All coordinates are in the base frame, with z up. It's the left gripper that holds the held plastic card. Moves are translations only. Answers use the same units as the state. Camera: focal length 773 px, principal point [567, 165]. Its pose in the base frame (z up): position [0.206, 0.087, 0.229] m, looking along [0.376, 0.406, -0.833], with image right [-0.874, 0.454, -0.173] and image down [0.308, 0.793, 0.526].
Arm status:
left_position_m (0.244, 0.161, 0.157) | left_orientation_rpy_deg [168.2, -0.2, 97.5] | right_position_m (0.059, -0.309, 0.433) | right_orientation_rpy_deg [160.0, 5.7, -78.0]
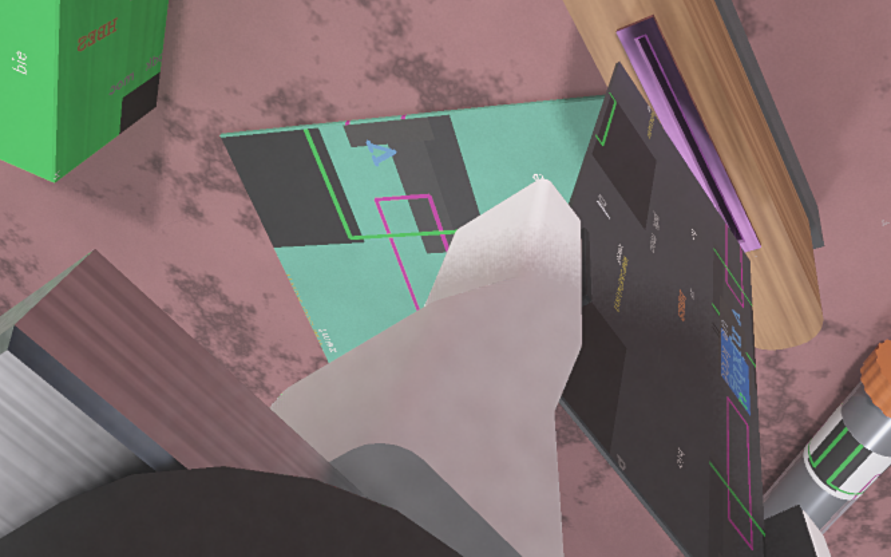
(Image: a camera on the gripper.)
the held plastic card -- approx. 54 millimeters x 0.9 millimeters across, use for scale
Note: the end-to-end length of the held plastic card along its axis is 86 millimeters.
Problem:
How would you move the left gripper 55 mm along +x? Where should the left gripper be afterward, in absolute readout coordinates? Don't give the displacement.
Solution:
(0.299, 0.161, 0.157)
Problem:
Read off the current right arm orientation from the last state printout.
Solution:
[160.0, 5.7, -78.0]
